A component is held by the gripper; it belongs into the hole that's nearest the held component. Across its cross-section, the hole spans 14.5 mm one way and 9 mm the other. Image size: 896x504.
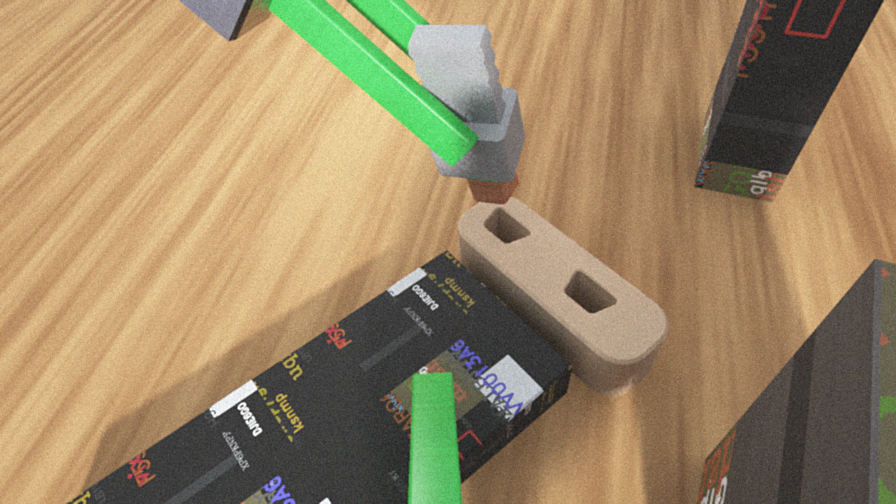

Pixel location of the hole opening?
[505, 226]
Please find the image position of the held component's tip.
[493, 191]
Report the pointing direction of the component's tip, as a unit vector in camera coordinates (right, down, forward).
[0.24, 0.48, 0.85]
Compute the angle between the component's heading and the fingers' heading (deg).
49 deg
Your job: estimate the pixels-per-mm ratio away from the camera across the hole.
2.5
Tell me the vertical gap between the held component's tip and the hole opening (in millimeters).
10.9 mm
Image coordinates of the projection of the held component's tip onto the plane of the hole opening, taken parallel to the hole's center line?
[493, 216]
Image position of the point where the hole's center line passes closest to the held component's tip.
[505, 201]
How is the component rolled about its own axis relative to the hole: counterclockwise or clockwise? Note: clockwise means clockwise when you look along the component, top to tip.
Counterclockwise
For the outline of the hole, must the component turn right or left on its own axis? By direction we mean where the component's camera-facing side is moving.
Left
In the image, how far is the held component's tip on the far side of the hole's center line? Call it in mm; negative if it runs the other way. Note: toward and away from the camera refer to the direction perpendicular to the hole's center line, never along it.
+4.1
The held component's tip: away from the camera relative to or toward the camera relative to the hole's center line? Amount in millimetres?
Away, 4.1 mm
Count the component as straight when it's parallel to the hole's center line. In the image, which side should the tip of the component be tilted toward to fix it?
Left
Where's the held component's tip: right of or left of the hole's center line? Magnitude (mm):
Left, 3.7 mm
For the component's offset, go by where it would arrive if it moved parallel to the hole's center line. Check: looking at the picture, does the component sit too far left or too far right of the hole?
Too far left
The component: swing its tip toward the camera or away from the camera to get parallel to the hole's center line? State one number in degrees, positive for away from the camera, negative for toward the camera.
-10
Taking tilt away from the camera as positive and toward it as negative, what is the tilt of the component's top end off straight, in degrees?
-10°
